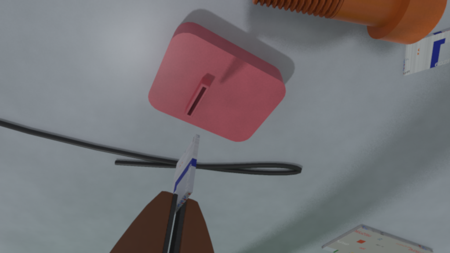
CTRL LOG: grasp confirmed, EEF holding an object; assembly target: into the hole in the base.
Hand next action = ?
It's lined up and straight, so push it straight in.

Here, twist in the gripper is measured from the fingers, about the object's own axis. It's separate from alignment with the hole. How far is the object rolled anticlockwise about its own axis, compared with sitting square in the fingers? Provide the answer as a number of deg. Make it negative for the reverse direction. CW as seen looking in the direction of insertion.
0
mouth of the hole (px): (196, 101)
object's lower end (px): (187, 149)
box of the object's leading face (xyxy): [177, 133, 200, 164]
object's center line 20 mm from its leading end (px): (182, 182)
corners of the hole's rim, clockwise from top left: (202, 86), (206, 88), (190, 115), (186, 114)
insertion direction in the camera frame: [0.01, -0.65, 0.76]
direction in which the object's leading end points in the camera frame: [0.01, -0.65, 0.76]
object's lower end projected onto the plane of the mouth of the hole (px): (196, 101)
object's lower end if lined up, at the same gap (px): (187, 149)
